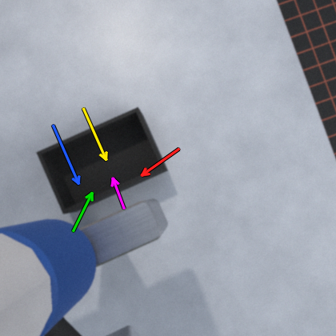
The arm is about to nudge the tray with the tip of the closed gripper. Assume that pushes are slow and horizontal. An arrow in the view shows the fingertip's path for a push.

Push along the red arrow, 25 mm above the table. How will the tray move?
It slides, and turns clockwise by about 15° (seen from above).
